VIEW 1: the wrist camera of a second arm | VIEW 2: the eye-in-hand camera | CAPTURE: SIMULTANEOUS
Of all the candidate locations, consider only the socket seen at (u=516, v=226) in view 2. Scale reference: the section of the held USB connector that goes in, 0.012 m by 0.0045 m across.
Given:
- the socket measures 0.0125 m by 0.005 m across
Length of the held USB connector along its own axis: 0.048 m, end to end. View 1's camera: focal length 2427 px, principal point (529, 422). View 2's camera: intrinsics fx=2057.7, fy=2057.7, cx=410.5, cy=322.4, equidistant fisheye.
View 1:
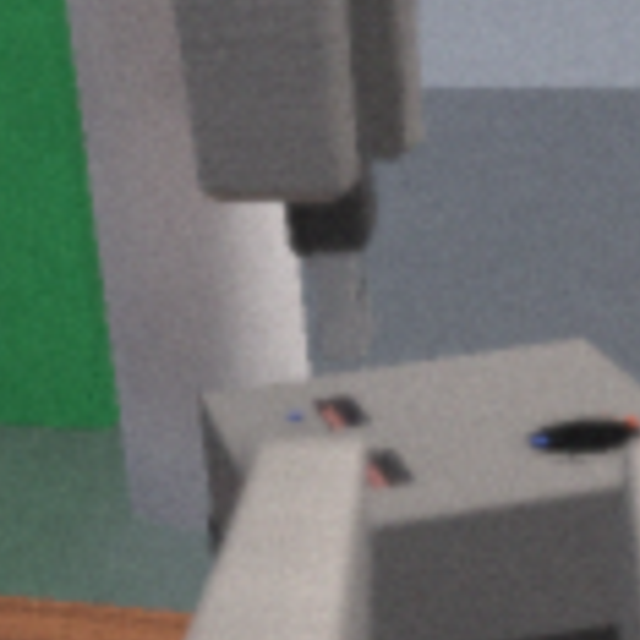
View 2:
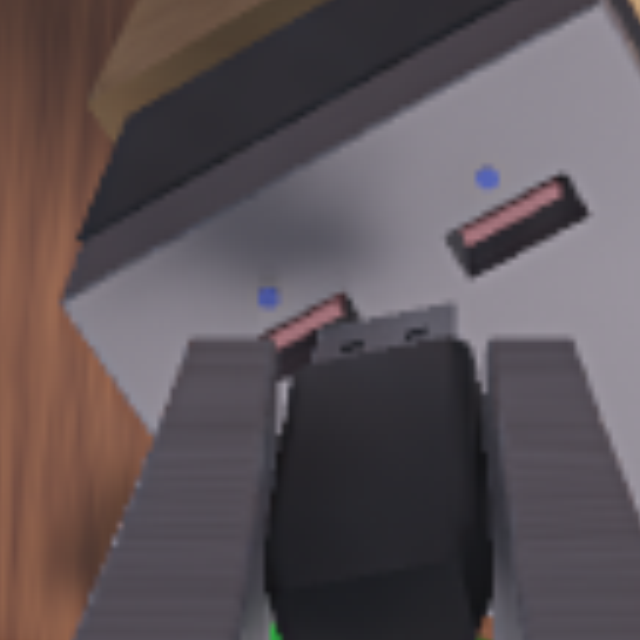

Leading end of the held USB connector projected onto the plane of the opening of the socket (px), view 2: (392, 287)
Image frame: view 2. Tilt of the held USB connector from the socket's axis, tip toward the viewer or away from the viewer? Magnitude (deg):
Away, 1 degree
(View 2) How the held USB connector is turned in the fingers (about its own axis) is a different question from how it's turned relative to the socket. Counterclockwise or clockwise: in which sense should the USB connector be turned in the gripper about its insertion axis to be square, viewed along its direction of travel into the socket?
Clockwise
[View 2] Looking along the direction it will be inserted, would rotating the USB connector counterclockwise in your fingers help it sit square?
No
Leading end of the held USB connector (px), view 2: (392, 338)
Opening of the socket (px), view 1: (341, 412)
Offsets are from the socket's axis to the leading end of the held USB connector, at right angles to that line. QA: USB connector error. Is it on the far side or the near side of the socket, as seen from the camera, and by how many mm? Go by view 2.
Far side, 5.1 mm
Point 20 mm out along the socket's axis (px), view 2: (529, 314)
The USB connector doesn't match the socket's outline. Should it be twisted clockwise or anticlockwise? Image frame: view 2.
anticlockwise
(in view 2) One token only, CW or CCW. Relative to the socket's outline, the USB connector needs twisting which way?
CCW
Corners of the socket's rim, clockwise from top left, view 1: (310, 401), (351, 395), (373, 423), (330, 430)
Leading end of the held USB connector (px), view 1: (349, 344)
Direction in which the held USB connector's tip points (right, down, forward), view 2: [0.02, -0.38, 0.93]
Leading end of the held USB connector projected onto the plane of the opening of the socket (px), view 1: (358, 442)
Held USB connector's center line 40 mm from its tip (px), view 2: (377, 566)
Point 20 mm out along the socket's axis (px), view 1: (324, 243)
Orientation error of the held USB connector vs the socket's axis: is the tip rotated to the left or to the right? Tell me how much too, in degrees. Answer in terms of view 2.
Right, 1 degree
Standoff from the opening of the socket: 11.4 mm
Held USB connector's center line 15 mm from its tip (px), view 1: (331, 211)
